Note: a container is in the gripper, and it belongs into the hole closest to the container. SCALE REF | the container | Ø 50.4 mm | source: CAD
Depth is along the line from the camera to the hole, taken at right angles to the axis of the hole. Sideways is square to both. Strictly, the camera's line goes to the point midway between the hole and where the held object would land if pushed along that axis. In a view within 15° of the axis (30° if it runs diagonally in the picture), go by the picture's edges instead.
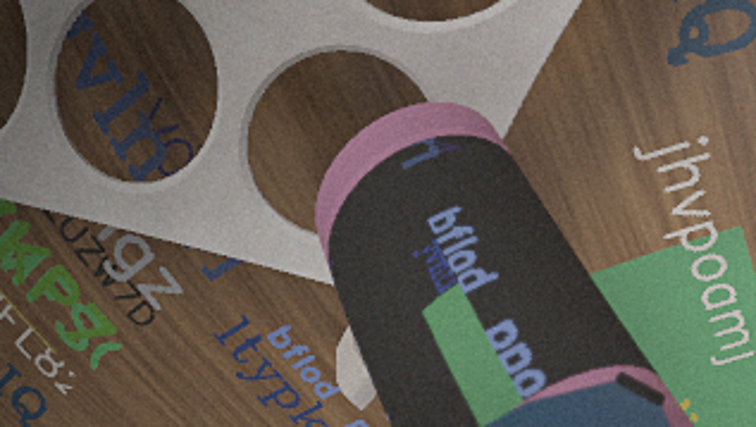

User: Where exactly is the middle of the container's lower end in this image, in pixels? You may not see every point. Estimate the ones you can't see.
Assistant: [409, 188]
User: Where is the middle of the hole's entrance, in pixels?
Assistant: [338, 153]
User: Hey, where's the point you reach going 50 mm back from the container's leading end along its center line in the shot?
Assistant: [477, 324]
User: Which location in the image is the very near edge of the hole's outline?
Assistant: [383, 61]
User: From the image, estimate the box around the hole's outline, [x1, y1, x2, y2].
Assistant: [245, 52, 438, 242]
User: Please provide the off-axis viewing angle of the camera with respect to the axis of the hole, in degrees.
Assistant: 32.6°
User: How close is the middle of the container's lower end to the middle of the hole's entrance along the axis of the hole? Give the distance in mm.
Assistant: 12.8 mm
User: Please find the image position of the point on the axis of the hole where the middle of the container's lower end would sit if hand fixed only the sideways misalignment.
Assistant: [324, 179]
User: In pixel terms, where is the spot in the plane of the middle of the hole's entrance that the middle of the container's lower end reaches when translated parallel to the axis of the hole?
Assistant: [419, 162]
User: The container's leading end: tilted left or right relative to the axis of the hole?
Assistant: Left
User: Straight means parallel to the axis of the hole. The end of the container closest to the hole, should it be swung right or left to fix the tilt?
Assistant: It should be swung right.
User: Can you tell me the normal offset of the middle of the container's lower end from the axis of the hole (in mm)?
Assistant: 23.0 mm
